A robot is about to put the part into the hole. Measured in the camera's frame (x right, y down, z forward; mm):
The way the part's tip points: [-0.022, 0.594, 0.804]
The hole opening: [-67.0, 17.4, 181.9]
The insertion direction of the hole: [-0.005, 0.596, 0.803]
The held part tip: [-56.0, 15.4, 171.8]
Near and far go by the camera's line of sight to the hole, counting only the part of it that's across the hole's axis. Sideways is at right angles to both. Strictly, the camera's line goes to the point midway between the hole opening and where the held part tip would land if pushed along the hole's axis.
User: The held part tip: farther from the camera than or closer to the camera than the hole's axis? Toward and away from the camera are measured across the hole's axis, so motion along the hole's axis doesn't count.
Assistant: Closer
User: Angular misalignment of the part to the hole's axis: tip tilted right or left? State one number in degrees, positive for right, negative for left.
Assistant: -1
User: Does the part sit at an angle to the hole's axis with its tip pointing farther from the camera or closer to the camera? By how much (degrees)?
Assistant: Farther, 1°
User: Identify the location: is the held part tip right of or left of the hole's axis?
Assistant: Right
